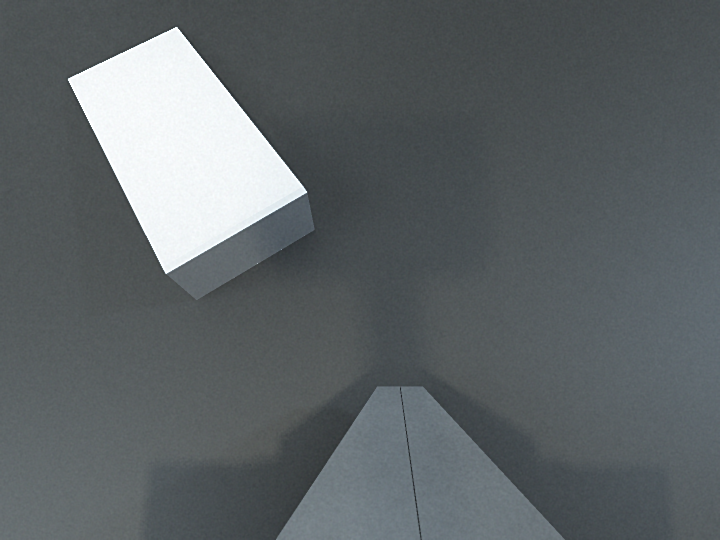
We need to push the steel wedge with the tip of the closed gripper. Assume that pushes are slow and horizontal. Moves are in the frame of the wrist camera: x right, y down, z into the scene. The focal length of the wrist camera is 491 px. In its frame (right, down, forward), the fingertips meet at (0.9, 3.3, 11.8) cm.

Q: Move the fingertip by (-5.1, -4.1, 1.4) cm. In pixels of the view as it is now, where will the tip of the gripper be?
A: (205, 237)

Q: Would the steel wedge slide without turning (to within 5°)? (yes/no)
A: no
